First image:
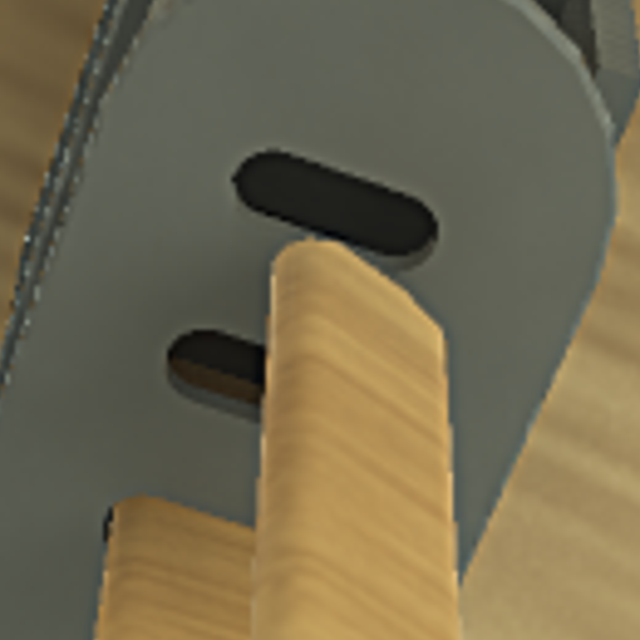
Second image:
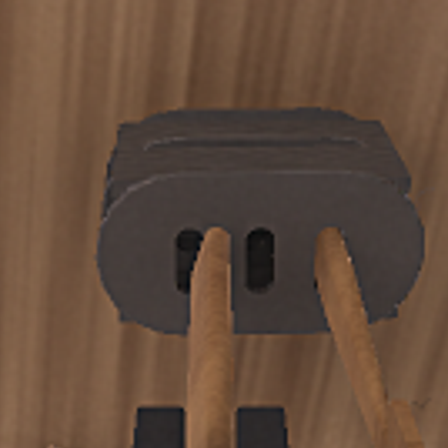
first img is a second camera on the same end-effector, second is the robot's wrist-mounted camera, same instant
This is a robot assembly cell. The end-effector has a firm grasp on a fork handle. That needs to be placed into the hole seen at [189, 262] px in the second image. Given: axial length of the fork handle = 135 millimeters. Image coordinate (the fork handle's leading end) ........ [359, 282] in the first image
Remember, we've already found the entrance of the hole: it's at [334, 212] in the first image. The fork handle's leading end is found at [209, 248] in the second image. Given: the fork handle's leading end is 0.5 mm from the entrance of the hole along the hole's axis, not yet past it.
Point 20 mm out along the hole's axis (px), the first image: [329, 367]
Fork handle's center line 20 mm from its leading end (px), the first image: [358, 430]
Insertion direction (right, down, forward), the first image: [0.01, -0.57, 0.82]
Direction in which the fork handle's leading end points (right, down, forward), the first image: [0.00, -0.53, 0.84]
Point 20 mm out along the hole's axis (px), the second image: [192, 313]
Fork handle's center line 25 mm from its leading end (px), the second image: [209, 313]
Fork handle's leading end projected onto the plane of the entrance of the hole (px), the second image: [209, 247]
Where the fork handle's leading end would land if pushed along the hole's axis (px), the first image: [359, 278]
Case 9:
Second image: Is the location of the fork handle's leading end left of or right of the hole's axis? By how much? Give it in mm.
Right, 3.8 mm
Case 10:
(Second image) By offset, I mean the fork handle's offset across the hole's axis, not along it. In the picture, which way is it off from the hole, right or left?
right
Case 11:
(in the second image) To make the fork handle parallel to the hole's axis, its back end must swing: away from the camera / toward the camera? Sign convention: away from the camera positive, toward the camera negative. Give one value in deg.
0
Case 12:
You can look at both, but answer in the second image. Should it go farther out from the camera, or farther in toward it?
Farther out from the camera, 2.7 mm.
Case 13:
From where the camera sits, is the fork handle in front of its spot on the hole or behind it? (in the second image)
in front
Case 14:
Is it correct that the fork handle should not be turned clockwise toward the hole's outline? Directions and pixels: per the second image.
Yes
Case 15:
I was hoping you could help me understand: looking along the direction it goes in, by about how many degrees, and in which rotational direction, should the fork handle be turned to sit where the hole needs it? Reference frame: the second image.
18° counterclockwise
